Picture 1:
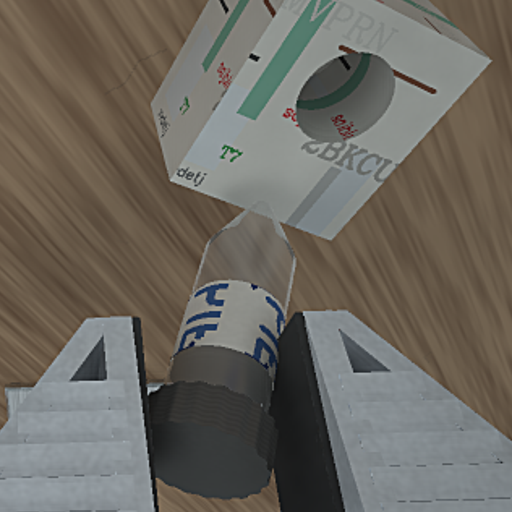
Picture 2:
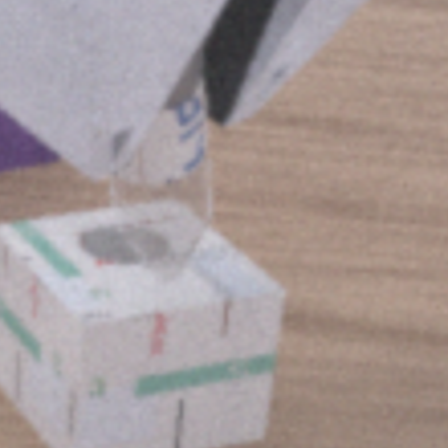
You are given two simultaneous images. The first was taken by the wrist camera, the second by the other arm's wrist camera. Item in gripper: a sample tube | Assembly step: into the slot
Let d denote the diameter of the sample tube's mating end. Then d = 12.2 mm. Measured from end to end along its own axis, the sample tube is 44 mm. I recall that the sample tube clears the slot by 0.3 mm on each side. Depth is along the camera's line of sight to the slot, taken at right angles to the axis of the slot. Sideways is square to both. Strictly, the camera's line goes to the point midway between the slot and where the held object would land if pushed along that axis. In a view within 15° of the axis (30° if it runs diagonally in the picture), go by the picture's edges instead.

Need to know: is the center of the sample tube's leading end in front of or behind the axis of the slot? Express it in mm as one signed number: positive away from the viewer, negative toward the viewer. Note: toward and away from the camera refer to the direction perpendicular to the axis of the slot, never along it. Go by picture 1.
+7.3
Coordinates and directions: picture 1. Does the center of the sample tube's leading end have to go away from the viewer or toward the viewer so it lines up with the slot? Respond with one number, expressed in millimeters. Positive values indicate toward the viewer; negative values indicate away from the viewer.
+7.3
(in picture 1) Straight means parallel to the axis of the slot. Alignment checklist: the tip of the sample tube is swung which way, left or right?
right
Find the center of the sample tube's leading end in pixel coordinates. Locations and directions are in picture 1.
[261, 209]
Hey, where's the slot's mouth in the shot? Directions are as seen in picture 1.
[344, 99]
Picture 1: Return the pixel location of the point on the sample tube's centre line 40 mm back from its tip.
[205, 435]
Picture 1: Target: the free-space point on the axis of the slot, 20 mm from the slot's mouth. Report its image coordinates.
[400, 184]
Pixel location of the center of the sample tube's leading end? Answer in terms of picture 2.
[169, 275]
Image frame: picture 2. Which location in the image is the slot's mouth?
[123, 244]
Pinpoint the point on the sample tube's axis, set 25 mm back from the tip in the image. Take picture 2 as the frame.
[154, 125]
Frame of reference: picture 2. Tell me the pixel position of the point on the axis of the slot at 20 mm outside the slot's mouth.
[134, 105]
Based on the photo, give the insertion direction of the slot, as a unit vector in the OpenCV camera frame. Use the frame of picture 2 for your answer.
[-0.02, 0.82, 0.57]
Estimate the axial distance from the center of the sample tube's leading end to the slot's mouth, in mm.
3.5 mm
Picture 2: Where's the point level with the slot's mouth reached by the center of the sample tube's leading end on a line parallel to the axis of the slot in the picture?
[167, 299]
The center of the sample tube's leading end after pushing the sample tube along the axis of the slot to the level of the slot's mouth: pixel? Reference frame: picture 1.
[255, 195]
